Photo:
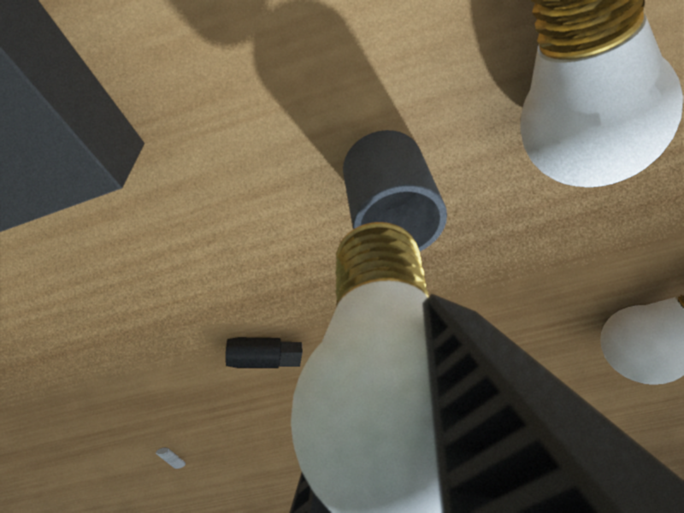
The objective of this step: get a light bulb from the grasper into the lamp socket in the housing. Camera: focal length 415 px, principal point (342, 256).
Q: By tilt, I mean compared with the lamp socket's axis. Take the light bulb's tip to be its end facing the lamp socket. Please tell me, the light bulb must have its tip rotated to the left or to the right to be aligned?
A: To the left.
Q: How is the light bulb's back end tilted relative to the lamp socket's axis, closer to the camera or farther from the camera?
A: closer
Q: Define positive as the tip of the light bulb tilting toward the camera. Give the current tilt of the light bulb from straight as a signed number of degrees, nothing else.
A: -5
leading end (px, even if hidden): (376, 253)
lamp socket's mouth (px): (400, 225)
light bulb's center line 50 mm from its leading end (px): (392, 398)
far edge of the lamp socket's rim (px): (406, 252)
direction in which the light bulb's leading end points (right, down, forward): [-0.01, -0.65, 0.76]
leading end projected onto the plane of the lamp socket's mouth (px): (371, 228)
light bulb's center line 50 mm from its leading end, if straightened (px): (410, 403)
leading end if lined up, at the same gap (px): (407, 250)
